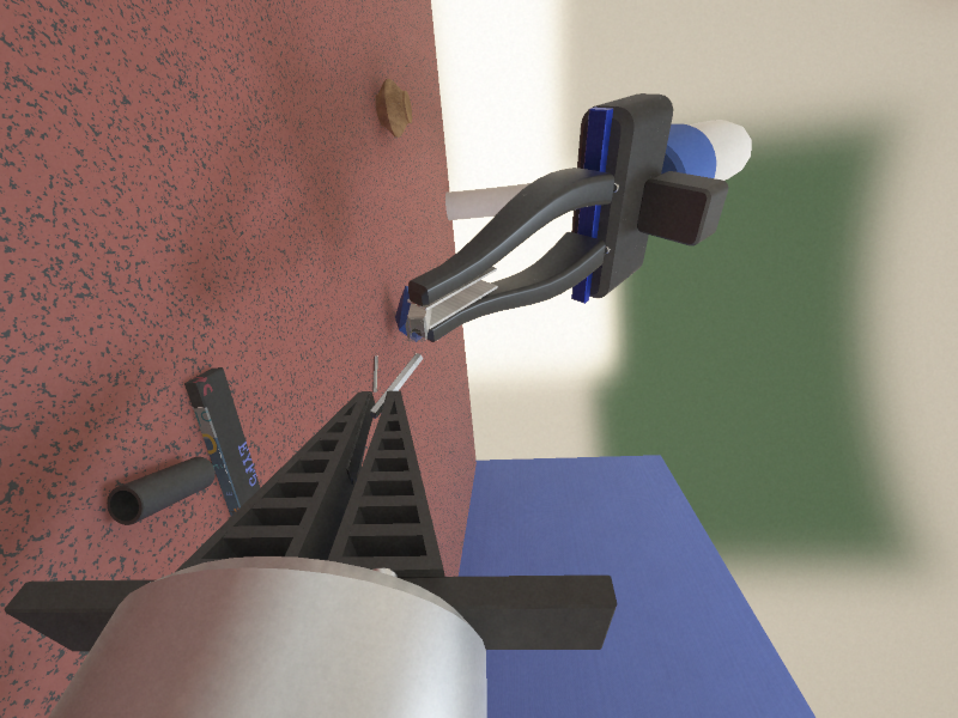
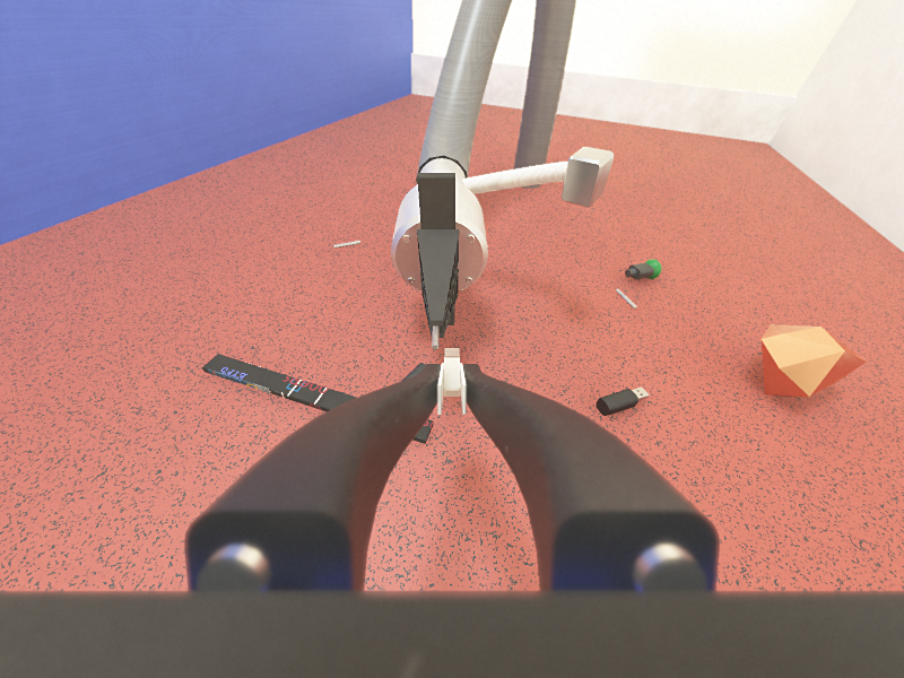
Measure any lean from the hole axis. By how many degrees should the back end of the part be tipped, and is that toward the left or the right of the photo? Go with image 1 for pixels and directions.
20°, toward the right.
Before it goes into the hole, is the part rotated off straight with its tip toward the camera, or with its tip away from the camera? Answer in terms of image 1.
It's rotated with its tip toward the camera.
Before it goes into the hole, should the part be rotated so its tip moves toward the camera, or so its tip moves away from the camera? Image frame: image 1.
It should be rotated so its tip moves away from the camera.
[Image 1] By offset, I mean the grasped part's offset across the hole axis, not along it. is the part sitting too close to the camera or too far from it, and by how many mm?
too far from the camera, 7.8 mm
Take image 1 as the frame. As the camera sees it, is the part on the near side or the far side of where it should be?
the far side
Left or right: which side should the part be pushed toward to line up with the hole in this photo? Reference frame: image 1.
left
